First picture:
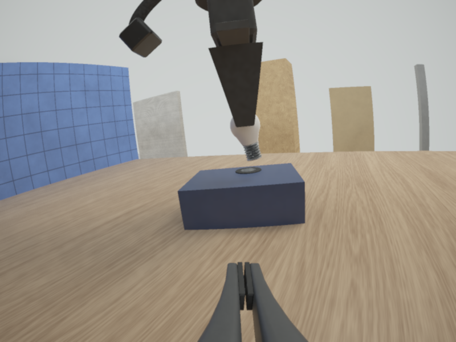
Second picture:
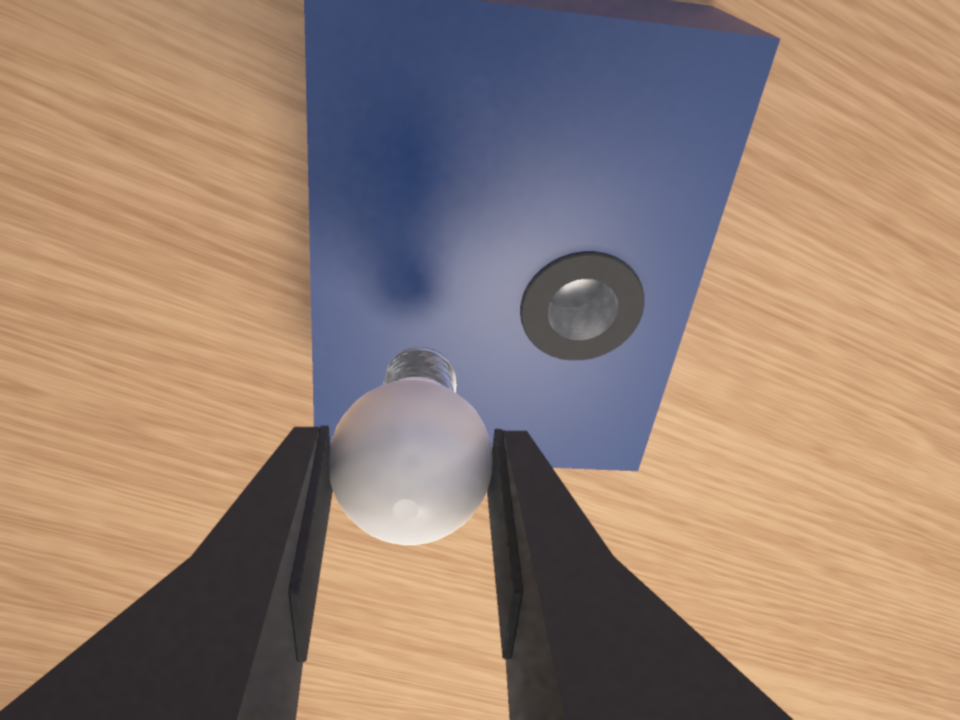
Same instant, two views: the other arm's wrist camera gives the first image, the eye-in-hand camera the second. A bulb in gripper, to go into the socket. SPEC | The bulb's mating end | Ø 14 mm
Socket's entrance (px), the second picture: (582, 310)
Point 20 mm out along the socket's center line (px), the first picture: (246, 150)
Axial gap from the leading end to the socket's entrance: 17 mm
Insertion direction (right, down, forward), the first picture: [0.11, 0.97, 0.20]
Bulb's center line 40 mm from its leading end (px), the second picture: (407, 499)
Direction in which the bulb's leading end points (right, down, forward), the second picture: [-0.03, -0.41, 0.91]
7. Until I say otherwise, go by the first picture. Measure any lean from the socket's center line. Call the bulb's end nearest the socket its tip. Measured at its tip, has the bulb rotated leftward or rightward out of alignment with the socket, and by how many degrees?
Rightward, 10°
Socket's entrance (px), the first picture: (248, 169)
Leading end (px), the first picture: (254, 158)
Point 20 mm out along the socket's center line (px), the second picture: (601, 364)
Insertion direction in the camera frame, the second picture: [-0.07, -0.57, 0.82]
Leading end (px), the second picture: (420, 377)
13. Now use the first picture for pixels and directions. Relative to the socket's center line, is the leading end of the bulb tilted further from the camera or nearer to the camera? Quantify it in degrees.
Further, 3 degrees
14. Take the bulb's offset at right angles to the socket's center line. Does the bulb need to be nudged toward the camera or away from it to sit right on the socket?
Away from it
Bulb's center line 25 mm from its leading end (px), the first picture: (246, 130)
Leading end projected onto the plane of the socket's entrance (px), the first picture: (255, 177)
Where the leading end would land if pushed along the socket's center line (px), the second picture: (421, 331)
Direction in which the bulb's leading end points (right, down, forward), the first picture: [0.28, 0.93, 0.22]
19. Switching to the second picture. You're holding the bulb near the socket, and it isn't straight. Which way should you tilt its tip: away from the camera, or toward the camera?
toward
